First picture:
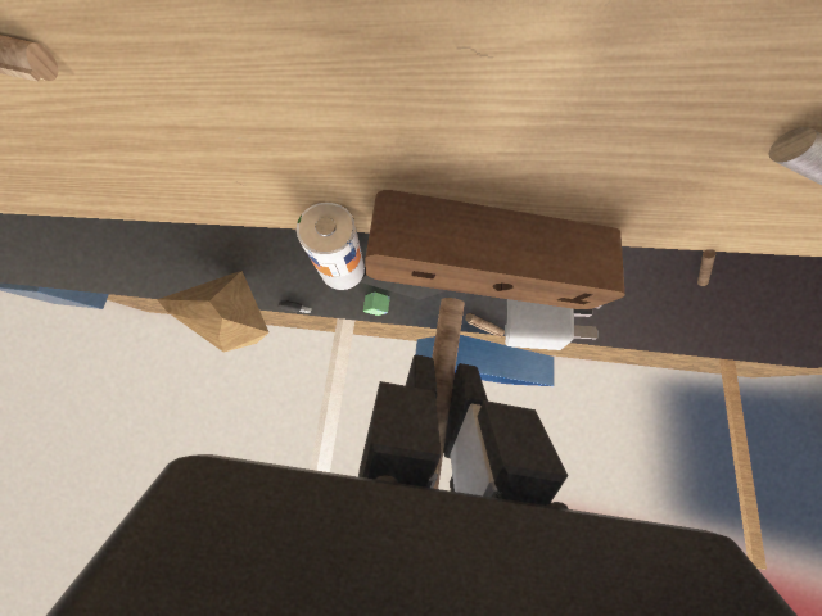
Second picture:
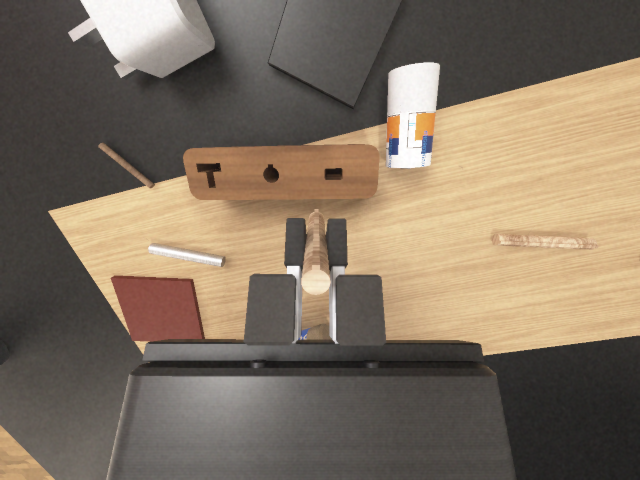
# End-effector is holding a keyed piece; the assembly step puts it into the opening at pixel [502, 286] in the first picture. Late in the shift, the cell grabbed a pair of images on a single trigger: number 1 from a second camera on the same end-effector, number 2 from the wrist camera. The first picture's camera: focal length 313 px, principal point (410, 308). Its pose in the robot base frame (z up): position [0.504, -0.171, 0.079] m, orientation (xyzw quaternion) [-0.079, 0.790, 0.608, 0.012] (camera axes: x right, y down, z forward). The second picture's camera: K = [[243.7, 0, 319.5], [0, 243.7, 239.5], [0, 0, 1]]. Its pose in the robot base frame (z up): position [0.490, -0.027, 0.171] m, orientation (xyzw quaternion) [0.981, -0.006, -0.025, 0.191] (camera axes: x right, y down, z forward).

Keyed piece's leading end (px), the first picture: (452, 301)
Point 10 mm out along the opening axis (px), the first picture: (501, 308)
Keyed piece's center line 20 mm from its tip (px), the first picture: (444, 357)
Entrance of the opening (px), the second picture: (271, 175)
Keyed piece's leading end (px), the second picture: (316, 219)
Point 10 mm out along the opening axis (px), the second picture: (266, 177)
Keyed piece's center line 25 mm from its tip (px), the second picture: (316, 234)
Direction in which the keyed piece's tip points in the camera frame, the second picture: [-0.01, -0.36, 0.93]
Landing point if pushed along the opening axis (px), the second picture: (318, 210)
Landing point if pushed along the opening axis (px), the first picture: (456, 258)

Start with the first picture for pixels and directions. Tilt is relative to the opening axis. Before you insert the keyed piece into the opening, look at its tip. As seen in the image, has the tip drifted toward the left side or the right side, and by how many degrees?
The right side, 4 degrees

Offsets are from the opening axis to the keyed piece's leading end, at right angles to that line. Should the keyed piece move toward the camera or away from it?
away

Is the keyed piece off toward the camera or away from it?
toward

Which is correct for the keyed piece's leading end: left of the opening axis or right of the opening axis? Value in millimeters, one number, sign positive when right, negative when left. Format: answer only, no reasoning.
-19.0

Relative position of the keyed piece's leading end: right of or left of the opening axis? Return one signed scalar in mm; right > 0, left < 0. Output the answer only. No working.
-19.0

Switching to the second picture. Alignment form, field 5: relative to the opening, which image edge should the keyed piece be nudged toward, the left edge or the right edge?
Left edge
